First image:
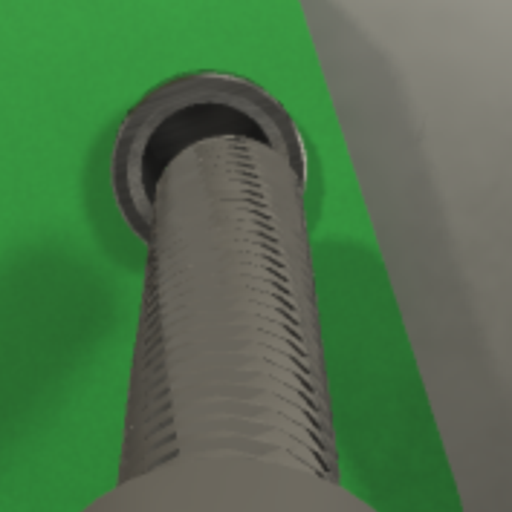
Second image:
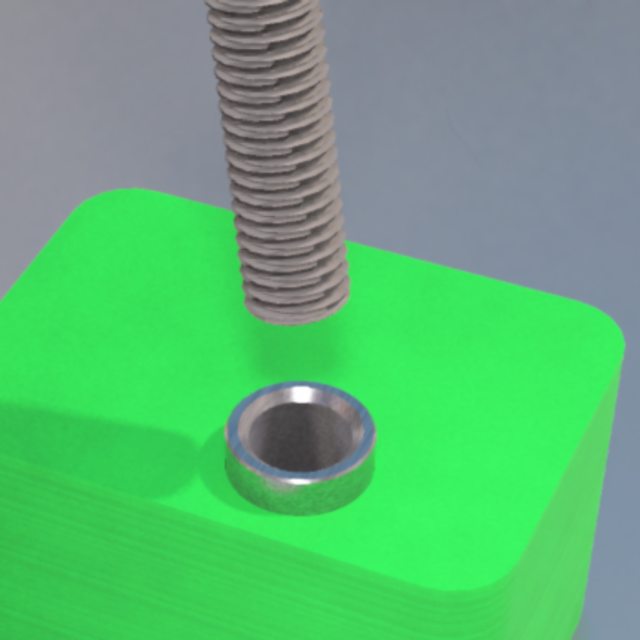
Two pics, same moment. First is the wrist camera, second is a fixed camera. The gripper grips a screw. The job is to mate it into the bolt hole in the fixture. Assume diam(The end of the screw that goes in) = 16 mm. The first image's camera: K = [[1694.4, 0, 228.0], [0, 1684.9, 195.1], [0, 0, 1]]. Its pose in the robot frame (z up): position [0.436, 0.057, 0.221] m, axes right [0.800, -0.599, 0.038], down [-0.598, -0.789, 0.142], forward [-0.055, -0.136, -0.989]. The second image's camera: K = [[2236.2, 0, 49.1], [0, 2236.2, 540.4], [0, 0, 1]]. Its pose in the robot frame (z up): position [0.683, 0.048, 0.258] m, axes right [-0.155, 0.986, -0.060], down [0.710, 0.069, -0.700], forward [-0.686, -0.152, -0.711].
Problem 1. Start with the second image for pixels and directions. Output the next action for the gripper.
Swing the screw's back end 7° to the right and 9° toward the viewer, pivoting on its tip. Shift the screw 0.9 mm to the right and 1.0 mm away from the viewer. Then guide it straight in.
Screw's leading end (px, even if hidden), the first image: x=228, y=204
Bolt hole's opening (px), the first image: x=208, y=171
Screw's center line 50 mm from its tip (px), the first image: x=228, y=420
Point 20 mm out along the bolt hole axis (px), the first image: x=213, y=194
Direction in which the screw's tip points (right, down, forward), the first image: [0.00, -0.33, 0.94]
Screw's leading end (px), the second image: x=297, y=299
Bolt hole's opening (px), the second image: x=300, y=429
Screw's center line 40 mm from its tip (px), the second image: x=268, y=48
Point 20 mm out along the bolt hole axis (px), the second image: x=303, y=331
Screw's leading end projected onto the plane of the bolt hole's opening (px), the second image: x=294, y=433
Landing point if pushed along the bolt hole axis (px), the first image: x=220, y=171
